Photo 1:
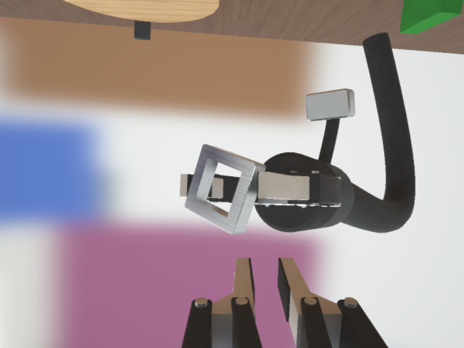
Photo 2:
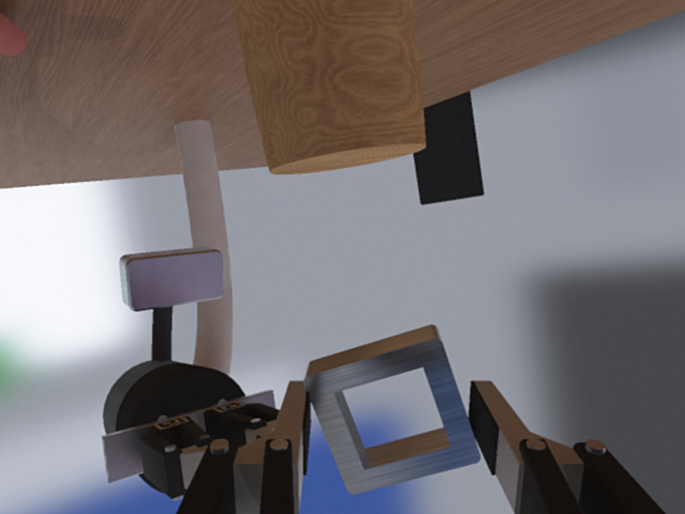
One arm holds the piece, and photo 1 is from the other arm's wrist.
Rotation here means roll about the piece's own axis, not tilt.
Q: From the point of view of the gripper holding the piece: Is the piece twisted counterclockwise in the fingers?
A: Yes

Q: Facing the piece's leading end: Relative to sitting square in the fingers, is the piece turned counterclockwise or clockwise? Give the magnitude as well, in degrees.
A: 20.0° clockwise

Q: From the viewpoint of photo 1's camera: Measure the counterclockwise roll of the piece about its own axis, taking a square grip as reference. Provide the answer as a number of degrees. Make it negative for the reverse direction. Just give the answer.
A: -20.0

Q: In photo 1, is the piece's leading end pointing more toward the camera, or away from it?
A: Toward

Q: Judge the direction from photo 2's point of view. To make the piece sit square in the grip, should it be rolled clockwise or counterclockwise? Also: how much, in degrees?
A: 20.0° clockwise
